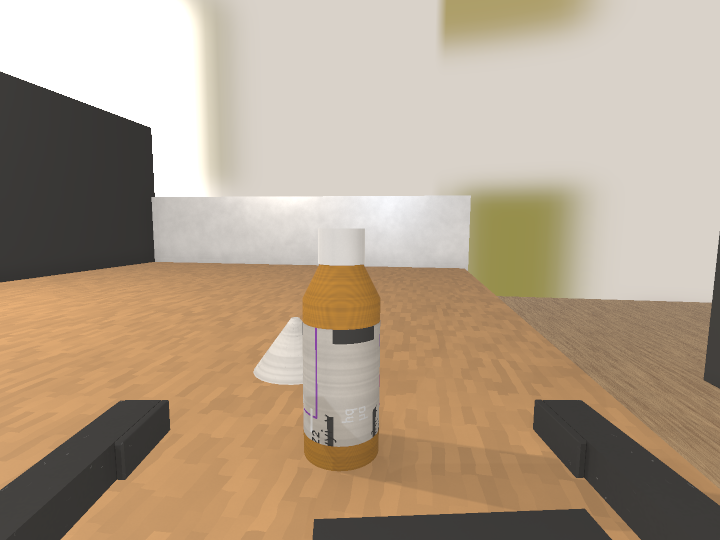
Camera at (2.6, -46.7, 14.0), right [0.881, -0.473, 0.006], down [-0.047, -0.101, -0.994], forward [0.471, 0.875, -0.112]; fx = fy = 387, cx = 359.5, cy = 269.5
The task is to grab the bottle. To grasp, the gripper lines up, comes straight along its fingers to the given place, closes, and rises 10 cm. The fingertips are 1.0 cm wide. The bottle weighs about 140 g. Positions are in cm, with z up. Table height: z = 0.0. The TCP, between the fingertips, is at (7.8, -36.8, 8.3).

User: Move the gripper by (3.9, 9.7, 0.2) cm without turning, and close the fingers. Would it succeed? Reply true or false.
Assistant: false
